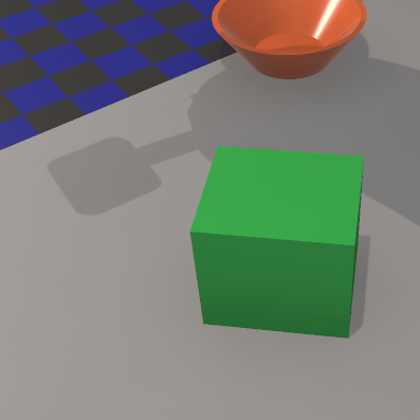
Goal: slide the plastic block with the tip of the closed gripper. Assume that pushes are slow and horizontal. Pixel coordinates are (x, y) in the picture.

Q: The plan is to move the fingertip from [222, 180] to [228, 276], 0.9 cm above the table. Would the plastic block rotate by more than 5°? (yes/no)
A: yes

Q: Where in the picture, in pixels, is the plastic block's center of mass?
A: [282, 241]

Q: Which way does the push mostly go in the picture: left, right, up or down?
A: down
